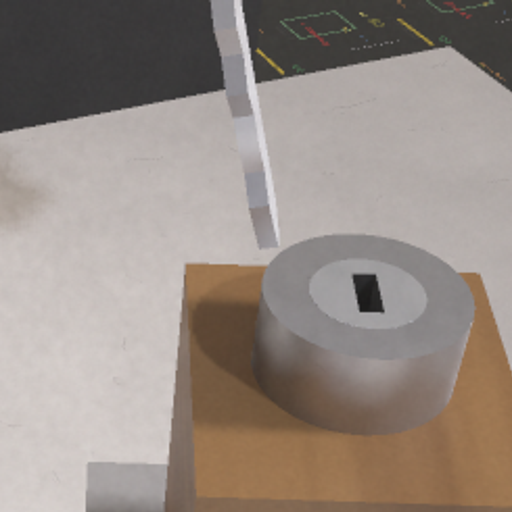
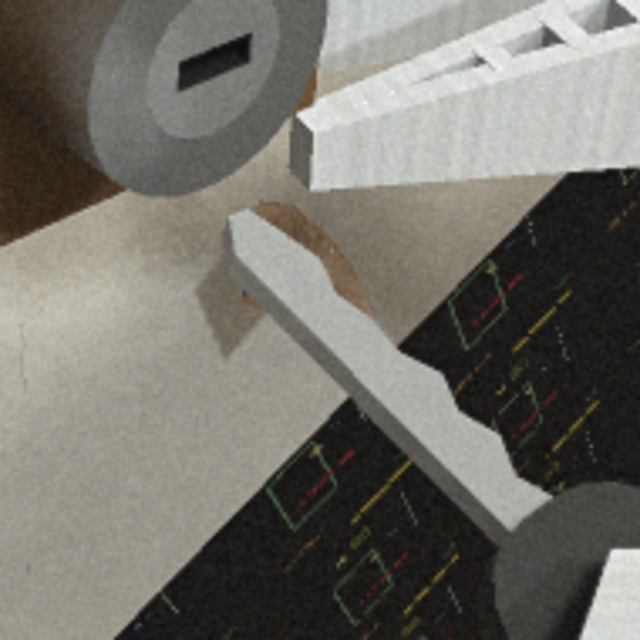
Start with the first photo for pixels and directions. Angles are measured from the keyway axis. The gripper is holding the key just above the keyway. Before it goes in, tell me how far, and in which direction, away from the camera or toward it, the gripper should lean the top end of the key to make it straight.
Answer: 4 degrees, away from the camera
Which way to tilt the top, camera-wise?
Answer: Away from the camera.
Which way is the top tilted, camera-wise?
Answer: Toward the camera.
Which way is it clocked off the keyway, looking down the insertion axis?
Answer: Clockwise
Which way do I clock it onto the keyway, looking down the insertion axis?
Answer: Counterclockwise
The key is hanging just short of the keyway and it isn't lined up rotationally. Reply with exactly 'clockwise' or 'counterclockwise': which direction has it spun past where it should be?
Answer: clockwise
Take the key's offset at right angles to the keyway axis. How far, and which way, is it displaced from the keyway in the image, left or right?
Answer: 11 mm left
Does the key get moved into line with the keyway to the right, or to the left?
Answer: right
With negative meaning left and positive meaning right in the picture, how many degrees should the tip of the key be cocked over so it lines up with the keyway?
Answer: -15°
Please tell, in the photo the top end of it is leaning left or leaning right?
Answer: left
